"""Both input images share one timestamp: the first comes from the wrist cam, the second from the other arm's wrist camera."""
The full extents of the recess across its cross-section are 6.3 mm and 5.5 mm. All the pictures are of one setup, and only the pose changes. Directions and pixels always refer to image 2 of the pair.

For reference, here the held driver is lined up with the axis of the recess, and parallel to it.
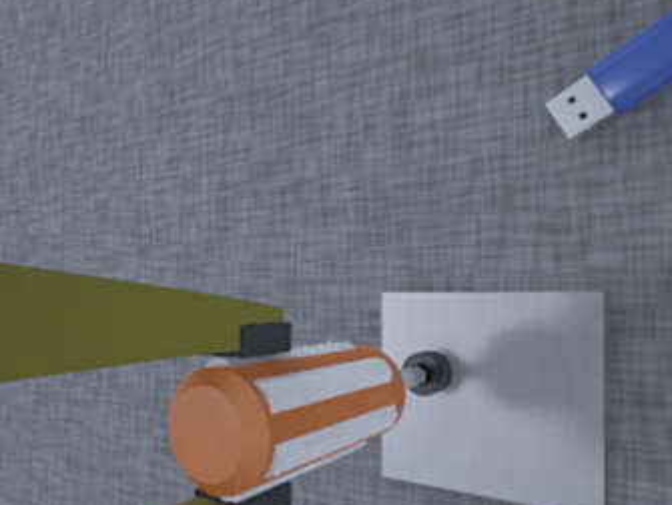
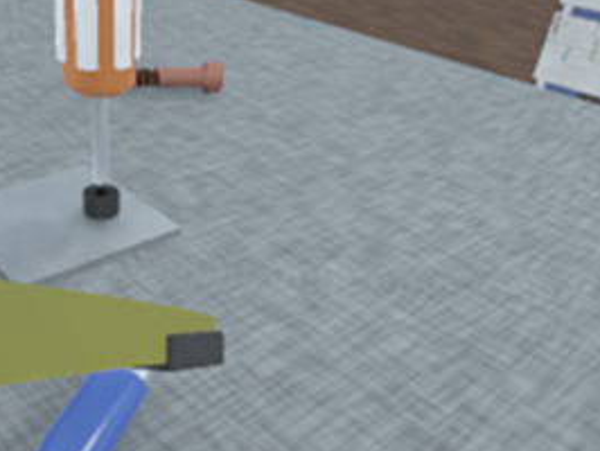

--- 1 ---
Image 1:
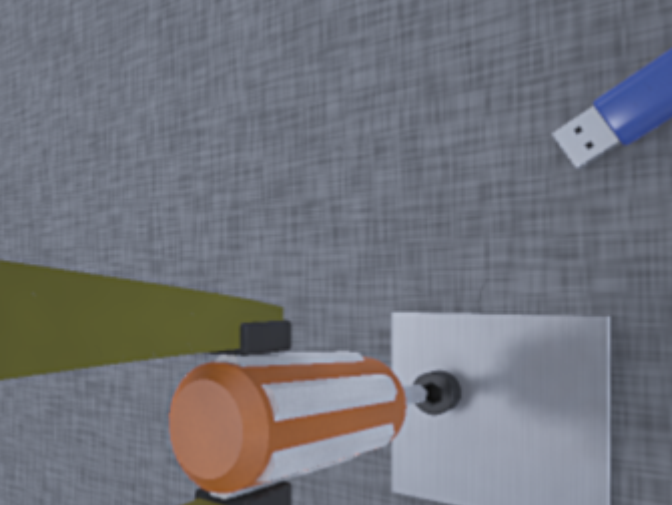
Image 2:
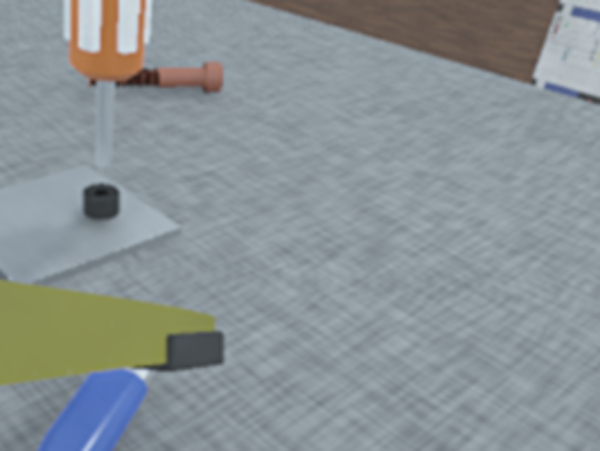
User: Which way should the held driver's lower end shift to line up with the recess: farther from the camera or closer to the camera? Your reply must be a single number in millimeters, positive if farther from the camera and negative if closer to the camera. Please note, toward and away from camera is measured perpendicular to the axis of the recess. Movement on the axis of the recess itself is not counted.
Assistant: 1.1

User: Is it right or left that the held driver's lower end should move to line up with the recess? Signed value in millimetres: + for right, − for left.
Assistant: -0.9

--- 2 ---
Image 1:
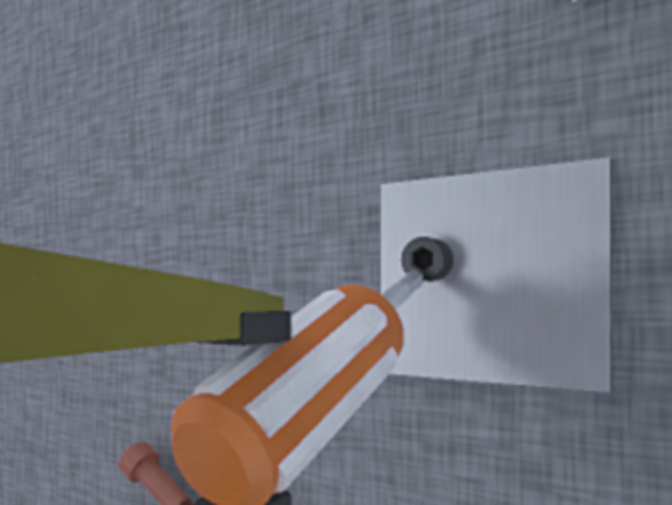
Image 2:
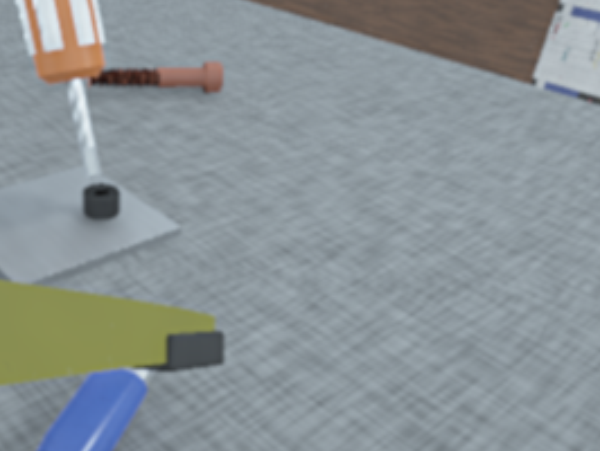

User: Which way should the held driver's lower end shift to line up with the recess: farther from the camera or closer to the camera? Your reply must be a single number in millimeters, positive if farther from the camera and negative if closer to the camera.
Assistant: -5.3

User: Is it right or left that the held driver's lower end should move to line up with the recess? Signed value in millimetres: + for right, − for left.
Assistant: 2.6

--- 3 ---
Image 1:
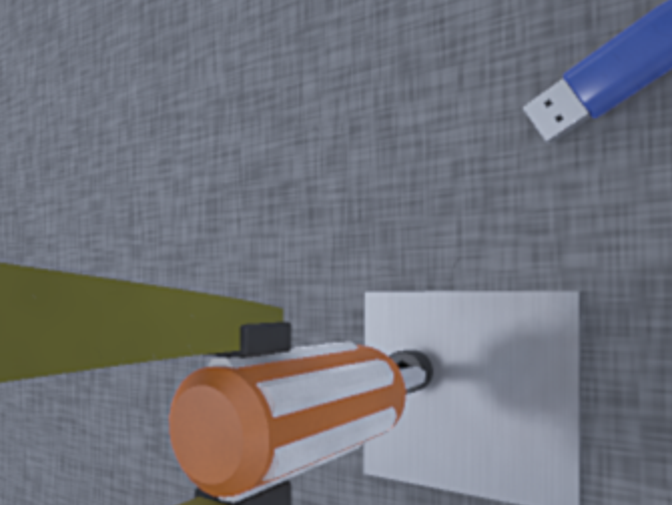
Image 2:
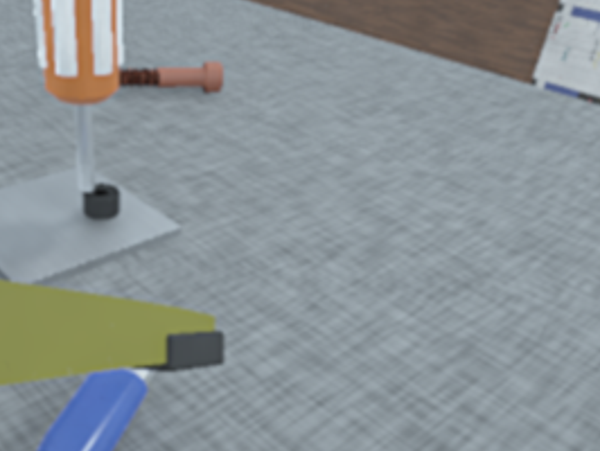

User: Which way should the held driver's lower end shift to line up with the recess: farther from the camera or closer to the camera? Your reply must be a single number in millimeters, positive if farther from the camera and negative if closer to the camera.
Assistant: 2.9

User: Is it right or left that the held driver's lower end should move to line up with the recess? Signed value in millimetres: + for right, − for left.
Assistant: 4.9

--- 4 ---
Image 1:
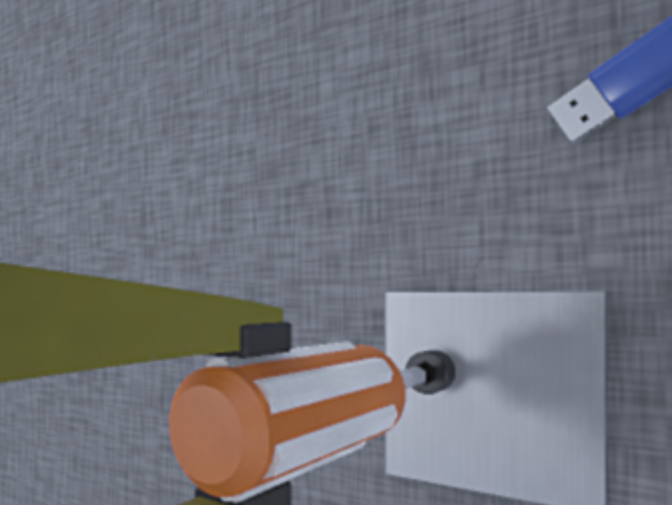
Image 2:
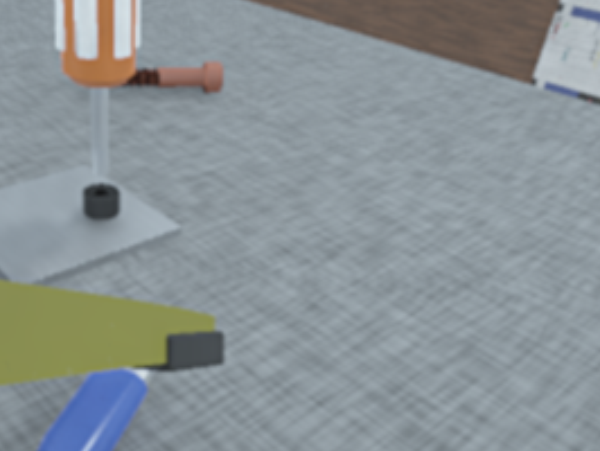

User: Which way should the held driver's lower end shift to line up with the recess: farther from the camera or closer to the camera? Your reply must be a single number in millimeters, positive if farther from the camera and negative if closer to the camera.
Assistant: 0.1

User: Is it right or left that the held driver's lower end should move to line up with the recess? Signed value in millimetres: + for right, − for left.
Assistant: 0.1
